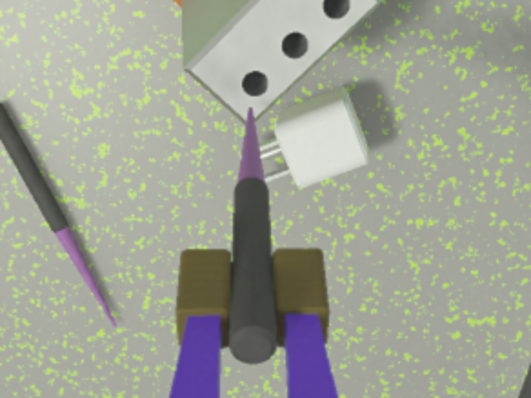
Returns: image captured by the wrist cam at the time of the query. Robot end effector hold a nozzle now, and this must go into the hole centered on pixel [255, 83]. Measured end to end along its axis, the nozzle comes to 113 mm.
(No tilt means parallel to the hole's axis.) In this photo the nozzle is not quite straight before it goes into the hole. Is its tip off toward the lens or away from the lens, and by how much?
Away from the lens, 3°
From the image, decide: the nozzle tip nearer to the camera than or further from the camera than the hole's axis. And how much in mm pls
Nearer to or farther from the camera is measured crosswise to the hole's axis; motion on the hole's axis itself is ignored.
5.3 mm further
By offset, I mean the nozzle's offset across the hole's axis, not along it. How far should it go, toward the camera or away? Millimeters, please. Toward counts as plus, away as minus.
+5.3 mm
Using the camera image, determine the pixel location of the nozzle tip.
[250, 109]
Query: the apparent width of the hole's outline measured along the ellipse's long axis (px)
27
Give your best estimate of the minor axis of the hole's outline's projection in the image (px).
25
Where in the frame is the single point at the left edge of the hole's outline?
[242, 86]
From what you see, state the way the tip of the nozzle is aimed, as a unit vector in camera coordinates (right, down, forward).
[-0.04, -0.51, 0.86]
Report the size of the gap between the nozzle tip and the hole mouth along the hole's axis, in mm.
5.1
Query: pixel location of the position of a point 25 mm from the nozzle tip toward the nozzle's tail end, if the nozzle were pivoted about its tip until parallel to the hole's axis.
[257, 146]
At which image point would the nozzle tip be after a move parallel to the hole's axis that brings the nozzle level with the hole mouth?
[249, 102]
